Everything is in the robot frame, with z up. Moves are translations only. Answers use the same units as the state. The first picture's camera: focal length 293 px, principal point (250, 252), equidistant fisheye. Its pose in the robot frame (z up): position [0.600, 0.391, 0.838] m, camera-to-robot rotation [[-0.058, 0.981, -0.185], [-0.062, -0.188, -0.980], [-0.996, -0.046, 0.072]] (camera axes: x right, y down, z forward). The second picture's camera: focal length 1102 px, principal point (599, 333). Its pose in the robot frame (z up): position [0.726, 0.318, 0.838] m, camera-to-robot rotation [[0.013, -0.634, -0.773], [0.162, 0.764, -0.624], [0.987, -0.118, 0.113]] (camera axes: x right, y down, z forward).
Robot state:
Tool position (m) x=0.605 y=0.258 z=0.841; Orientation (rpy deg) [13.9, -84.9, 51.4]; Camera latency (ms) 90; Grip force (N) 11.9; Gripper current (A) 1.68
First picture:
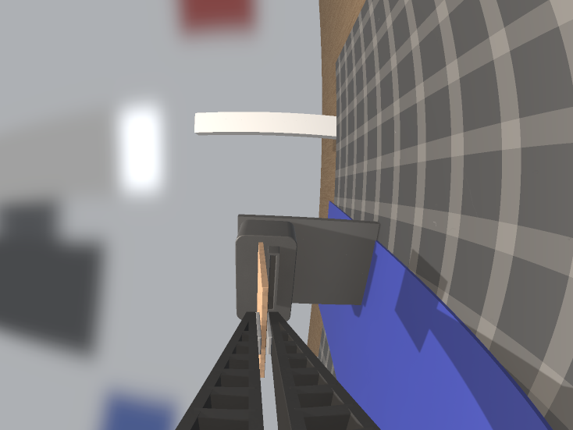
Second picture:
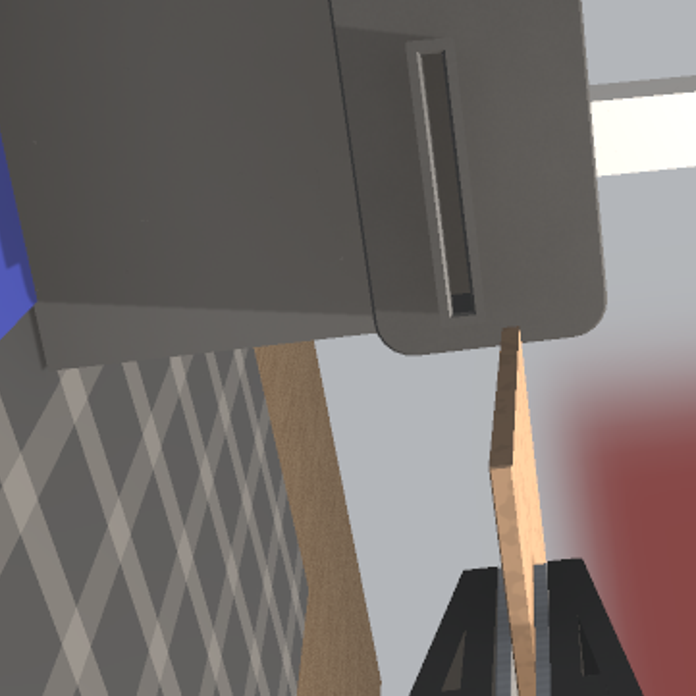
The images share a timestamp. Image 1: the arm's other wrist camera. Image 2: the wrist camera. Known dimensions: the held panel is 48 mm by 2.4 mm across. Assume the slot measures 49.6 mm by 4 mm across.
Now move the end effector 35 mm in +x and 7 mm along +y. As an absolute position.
x=0.640 y=0.265 z=0.841
